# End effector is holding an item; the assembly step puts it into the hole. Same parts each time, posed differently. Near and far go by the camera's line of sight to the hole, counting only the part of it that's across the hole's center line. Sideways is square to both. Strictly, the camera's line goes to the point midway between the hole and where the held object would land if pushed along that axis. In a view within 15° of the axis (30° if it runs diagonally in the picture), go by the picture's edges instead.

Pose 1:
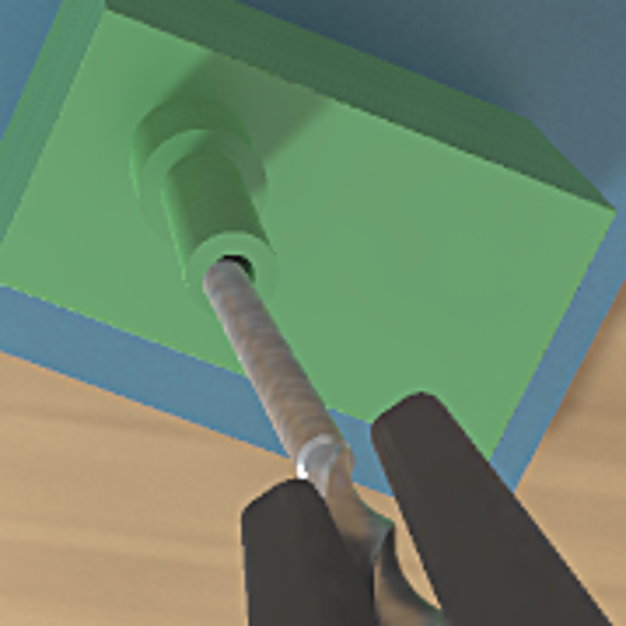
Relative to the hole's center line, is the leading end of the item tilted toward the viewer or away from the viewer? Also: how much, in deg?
away, 4°
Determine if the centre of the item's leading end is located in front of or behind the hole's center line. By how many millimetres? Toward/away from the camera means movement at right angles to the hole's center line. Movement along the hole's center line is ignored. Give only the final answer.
in front, 3 mm

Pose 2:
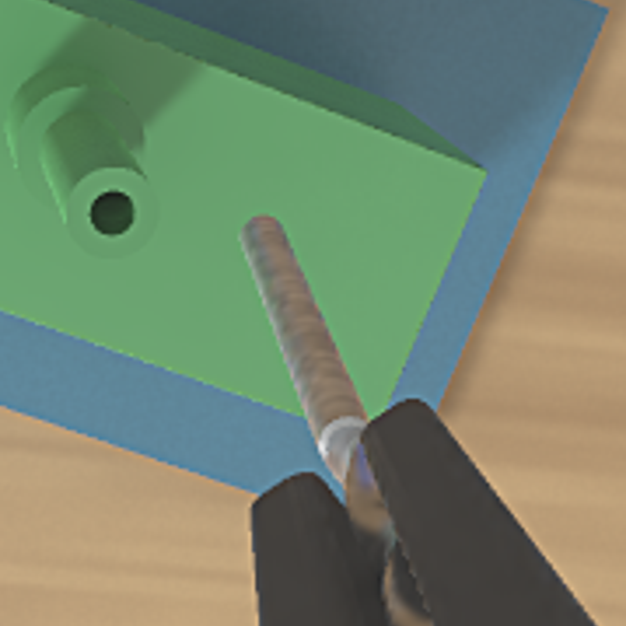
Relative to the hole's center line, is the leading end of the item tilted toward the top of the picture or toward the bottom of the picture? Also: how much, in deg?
up, 5°
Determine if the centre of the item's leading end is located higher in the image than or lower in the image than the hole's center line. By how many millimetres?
0 mm

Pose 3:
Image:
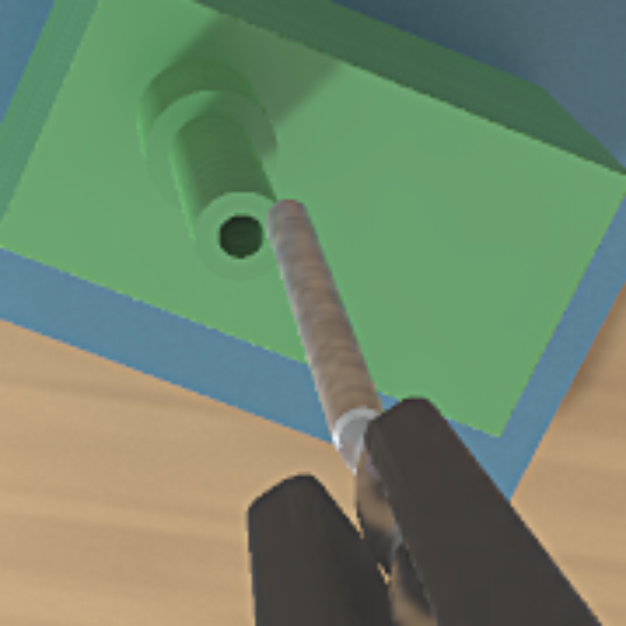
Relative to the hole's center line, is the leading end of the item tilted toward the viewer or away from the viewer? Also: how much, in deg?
0°
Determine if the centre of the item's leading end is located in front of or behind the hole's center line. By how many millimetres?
in front, 2 mm
